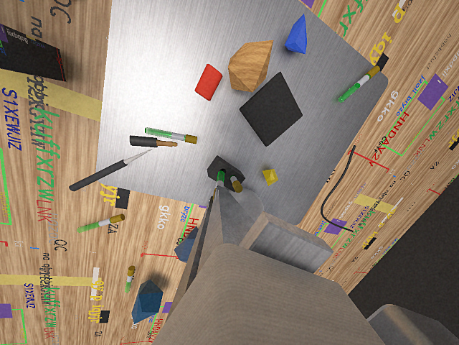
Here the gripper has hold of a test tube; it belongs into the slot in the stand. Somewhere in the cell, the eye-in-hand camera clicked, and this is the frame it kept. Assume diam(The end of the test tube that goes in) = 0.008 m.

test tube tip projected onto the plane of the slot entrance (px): (219, 170)
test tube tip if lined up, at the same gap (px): (224, 174)
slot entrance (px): (222, 171)
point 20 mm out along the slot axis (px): (225, 177)

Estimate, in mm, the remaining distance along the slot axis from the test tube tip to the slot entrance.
Hard to tell at this size: roughly 5 to 27 mm. A closer look would settle it.
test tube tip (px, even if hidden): (221, 173)

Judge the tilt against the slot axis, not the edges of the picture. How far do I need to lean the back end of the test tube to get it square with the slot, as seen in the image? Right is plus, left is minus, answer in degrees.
10°

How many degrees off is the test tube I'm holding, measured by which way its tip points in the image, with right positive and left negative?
10°

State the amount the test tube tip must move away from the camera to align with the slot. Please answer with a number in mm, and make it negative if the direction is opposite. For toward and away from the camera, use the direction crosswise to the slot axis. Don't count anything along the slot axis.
3

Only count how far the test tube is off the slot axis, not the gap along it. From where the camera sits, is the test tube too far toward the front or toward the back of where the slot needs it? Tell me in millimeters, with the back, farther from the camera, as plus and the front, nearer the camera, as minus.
-3 mm
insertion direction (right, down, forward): [-0.22, -0.42, 0.88]
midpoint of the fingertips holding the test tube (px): (218, 193)
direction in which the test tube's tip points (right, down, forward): [-0.04, -0.43, 0.90]
